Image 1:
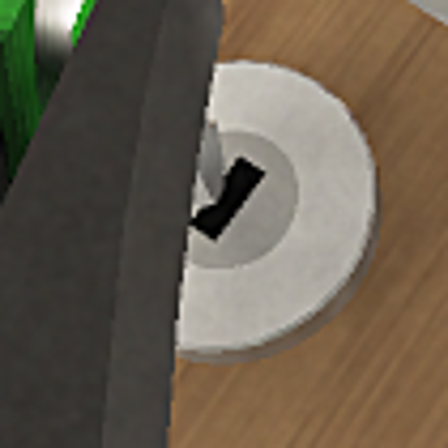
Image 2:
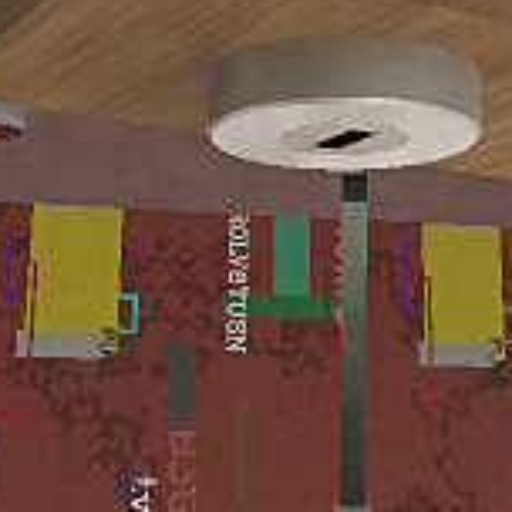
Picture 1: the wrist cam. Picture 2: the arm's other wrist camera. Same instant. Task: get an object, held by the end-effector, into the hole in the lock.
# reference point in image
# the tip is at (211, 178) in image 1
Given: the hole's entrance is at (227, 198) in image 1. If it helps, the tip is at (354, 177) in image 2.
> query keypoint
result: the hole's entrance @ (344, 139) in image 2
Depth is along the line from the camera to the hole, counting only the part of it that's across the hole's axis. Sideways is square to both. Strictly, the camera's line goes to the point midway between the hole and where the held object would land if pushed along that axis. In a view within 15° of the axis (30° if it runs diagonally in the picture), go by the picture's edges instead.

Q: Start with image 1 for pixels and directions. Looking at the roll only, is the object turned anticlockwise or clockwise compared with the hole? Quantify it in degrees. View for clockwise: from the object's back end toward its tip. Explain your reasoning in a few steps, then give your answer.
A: Across its tip, its midline runs from (197, 178) to (224, 178)
Matched to the hole, that would run from (200, 171) to (221, 185)
So it's rolled about 33° anticlockwise
Final answer: anticlockwise, 33°
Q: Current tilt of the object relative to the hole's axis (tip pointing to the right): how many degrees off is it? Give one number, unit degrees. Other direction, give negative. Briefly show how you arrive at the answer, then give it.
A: Tip at (211, 178)
10 mm back along its center line: (192, 142)
If it were straight, that would be at (190, 144)
The difference has a component of 2.6 px to the right
At about 12.71 px/mm, that's 2.6 / 12.71 = 0.2 mm
Its back end leans asin(0.2 / 10) = 1° that way, so its tip points to the left
Final answer: -1
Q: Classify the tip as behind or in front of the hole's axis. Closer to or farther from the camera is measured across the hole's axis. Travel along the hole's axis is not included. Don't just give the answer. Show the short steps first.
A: Image 1: tip at (211, 178), hole at (227, 198)
Image 2: tip at (354, 177), hole at (344, 139)
Let g be the gap along the axis, d the offset away from image 1's camera, and s the offset to the right in image 1
s ≈ -0.3 mm
In image 1 it looks 2.3 mm out along the axis: 0.31 g + 0.95 d = 2.3
In image 2 it looks 3.7 mm out along the axis: 0.97 g + 0.21 d + 0.14 s = 3.7
Solving: g = 3.6 mm, d = 1.3 mm
Final answer: behind
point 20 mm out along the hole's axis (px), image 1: (187, 131)
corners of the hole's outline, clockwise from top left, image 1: (239, 155), (266, 173), (215, 242), (187, 224)
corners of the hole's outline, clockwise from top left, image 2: (311, 145), (352, 128), (378, 133), (337, 149)
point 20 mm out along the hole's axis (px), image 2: (345, 349)
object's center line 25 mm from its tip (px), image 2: (352, 447)
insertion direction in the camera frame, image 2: [0.00, -0.95, 0.31]
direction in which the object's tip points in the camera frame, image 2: [0.01, -0.96, 0.29]
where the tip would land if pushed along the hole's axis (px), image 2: (354, 141)
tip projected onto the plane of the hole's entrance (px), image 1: (217, 189)
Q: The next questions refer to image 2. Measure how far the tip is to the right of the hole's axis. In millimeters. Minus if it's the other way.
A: 0.9
